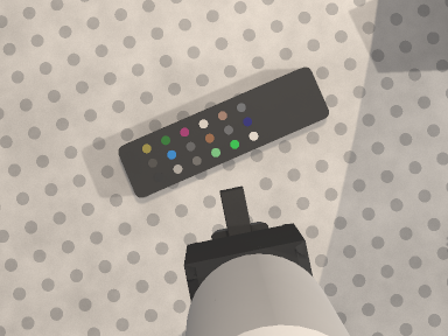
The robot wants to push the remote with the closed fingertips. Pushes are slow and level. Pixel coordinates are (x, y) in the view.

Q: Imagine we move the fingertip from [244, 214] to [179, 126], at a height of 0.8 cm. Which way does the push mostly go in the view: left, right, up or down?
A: up

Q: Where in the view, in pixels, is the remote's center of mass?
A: [223, 131]

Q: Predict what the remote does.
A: It slides, and turns clockwise by about 30° (seen from above).
